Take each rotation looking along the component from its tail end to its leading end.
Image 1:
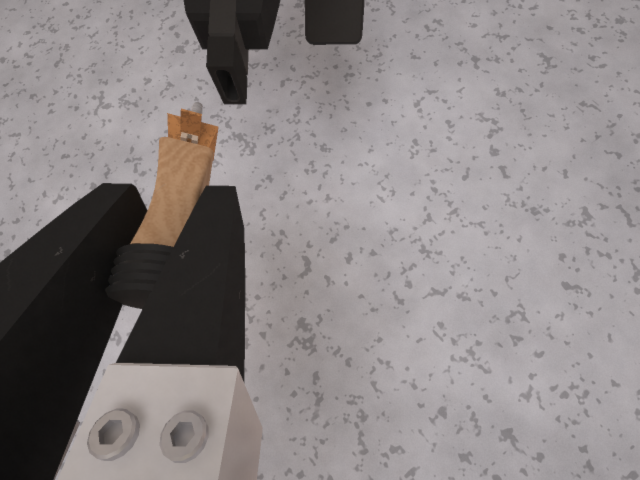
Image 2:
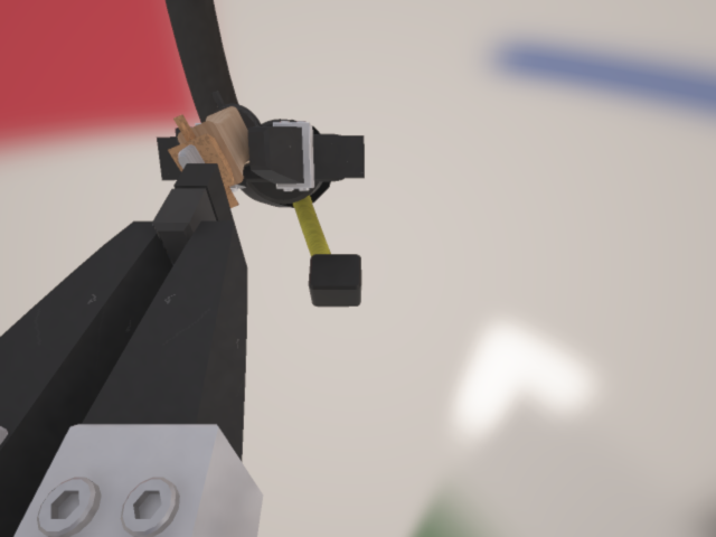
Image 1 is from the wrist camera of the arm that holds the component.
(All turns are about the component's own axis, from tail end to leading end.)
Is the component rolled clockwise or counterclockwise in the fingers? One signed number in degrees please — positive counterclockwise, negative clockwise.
-20

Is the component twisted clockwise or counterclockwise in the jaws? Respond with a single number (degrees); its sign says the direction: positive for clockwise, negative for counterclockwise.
20
